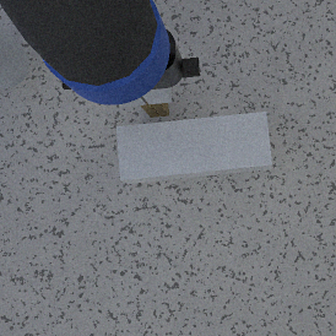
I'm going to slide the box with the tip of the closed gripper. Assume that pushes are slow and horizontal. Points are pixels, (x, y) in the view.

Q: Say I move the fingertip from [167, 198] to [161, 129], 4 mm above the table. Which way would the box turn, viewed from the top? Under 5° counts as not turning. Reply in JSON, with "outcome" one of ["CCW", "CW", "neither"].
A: {"outcome": "CW"}

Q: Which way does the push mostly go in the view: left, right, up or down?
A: up
